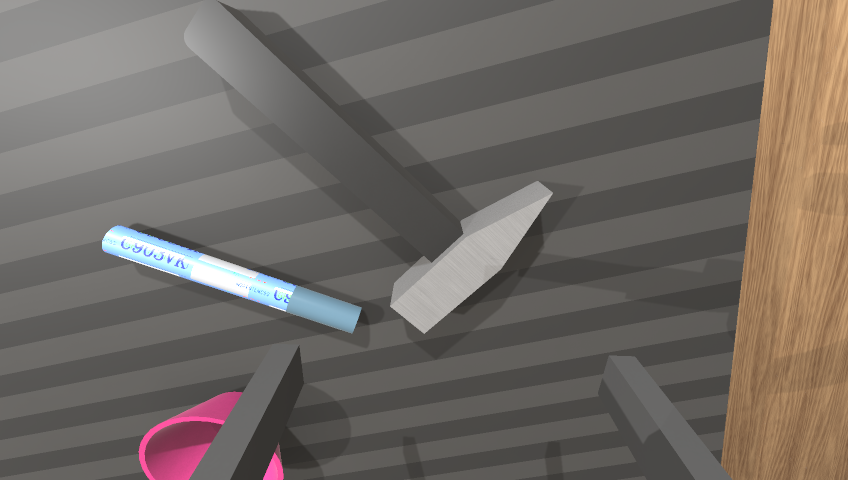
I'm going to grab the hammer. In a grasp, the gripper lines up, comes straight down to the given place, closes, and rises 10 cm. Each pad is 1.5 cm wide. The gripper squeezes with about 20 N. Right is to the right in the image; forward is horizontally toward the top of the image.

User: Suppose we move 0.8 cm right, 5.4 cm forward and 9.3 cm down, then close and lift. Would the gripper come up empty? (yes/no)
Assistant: yes

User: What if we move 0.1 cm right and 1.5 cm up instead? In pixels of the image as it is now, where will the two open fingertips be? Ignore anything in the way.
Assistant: (287, 404) and (633, 416)

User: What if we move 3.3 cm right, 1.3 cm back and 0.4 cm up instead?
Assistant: (411, 407) and (711, 418)

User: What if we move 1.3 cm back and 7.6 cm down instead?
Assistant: (353, 280) and (530, 286)

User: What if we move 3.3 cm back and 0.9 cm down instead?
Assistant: (321, 418) and (574, 427)
